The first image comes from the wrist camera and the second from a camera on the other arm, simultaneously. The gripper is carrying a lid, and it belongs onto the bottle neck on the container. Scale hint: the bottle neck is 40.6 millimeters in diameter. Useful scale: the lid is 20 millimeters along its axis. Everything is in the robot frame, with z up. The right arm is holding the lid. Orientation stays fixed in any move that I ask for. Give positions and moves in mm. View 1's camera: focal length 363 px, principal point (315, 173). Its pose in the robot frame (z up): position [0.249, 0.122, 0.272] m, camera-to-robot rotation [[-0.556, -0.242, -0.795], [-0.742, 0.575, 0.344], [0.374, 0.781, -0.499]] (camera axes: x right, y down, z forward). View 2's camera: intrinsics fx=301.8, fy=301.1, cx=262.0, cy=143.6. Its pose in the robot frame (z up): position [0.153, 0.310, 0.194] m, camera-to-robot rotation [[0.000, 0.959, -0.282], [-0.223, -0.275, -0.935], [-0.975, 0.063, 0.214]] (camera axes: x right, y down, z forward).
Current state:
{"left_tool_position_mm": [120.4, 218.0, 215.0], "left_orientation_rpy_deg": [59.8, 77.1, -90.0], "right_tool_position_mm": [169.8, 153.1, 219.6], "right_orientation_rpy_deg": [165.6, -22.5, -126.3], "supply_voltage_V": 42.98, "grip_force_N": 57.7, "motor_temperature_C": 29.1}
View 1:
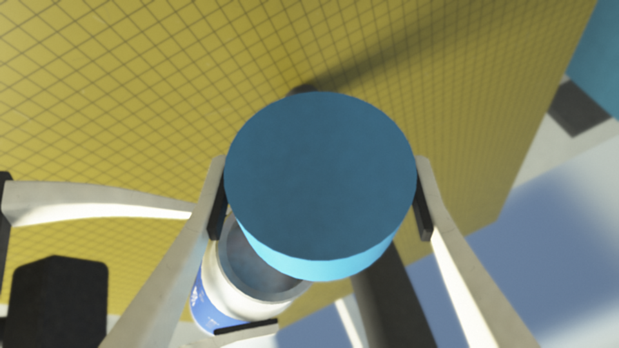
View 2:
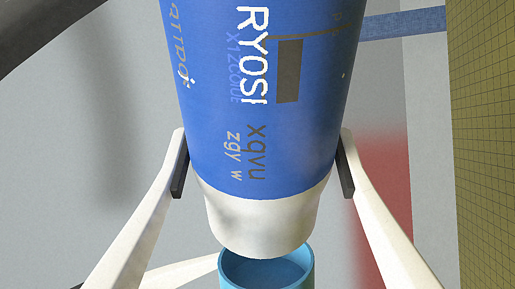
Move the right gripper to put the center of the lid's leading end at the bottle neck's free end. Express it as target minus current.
[-18.7, 34.1, -6.2]
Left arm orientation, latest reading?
[59.8, 77.1, -90.0]
